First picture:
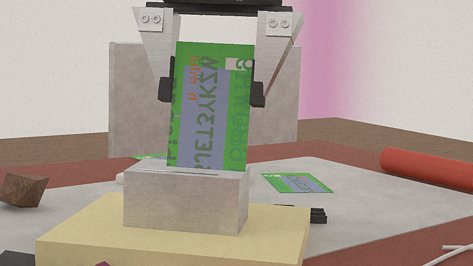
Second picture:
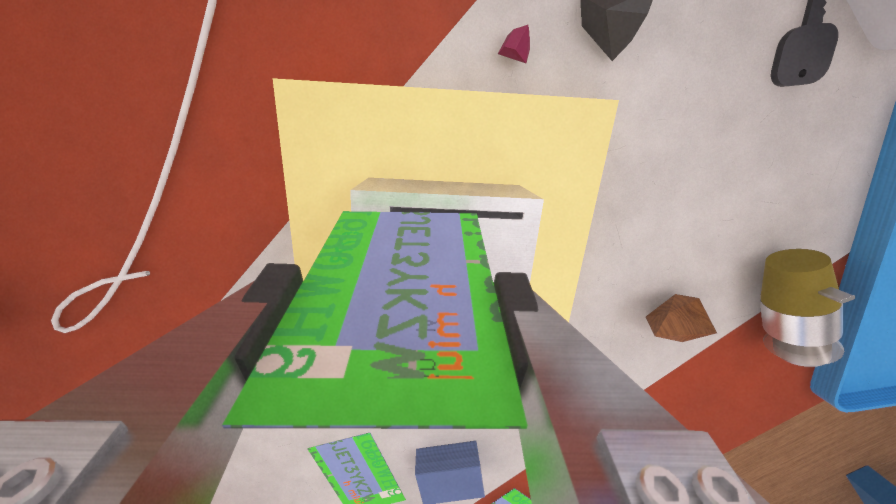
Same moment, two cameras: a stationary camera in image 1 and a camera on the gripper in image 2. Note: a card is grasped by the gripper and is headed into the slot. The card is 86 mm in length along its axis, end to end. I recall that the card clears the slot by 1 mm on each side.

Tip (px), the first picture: (205, 169)
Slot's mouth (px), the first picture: (177, 172)
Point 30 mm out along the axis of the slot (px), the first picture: (178, 128)
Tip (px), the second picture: (410, 213)
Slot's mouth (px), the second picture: (457, 213)
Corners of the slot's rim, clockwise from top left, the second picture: (389, 206), (523, 213), (522, 219), (389, 213)
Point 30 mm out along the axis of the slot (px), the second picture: (463, 234)
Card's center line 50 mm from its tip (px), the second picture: (397, 294)
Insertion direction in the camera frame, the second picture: [-0.03, -0.35, 0.94]
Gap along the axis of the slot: 4 mm
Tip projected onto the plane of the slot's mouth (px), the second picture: (410, 211)
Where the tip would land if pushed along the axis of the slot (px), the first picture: (205, 174)
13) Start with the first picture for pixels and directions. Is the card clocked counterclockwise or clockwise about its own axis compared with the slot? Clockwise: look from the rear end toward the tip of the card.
Counterclockwise
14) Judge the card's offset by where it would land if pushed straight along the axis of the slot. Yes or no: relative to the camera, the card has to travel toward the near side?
No
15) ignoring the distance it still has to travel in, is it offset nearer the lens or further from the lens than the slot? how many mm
nearer the lens, 5 mm
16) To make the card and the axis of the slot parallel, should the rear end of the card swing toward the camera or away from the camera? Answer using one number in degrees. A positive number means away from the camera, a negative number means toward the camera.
-12
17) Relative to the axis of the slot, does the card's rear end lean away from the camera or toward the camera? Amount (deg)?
Away, 12 degrees
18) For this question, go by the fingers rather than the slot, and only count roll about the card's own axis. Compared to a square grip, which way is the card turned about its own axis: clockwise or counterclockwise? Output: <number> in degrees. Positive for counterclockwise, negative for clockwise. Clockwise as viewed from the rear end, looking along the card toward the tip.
+2
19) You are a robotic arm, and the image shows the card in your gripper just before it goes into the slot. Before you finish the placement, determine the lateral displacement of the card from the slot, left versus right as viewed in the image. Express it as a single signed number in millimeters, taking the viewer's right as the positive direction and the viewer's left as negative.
+19 mm
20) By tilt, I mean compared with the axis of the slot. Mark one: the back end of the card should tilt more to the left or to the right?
left
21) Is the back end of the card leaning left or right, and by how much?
Right, 3°
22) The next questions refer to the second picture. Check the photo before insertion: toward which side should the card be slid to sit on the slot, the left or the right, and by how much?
The right, 19 mm
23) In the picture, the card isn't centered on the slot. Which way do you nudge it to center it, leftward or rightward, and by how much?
Rightward, 19 mm
